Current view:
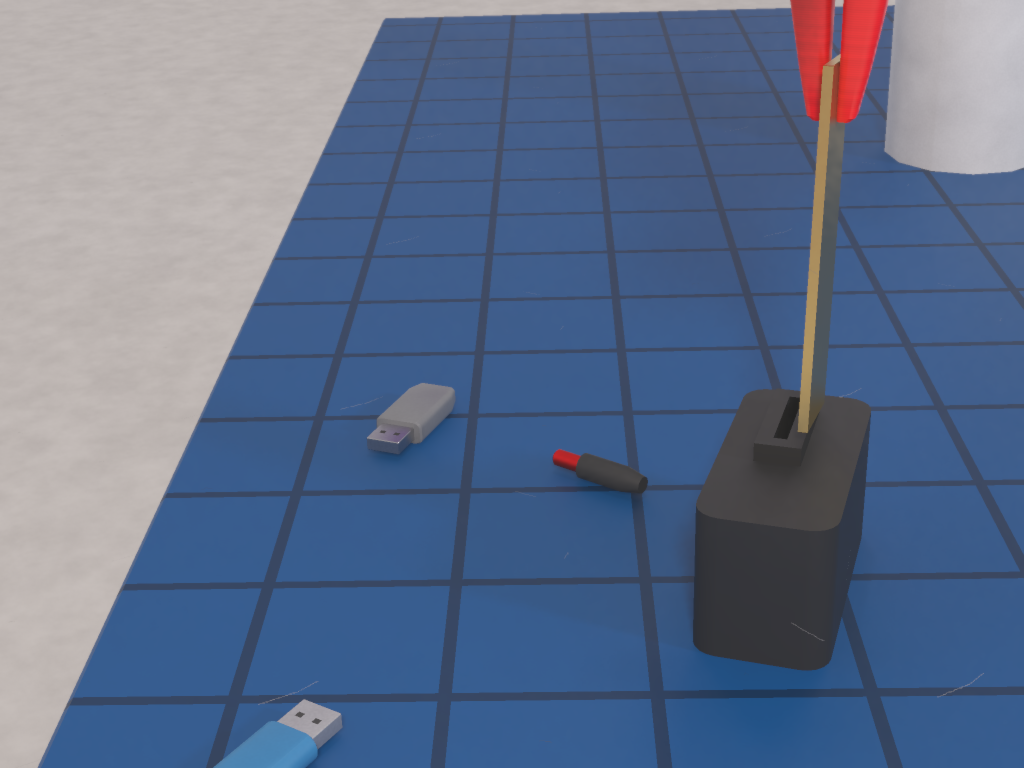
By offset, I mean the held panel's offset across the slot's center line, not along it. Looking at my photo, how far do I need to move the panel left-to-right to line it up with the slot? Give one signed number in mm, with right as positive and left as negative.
-6.2 mm

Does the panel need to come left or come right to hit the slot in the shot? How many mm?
Left, 6.2 mm

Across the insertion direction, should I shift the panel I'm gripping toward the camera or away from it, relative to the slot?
I should shift it away from the camera.

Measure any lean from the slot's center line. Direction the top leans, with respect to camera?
Away from the camera.

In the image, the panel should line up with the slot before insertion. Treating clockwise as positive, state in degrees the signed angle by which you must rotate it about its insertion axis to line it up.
-2°
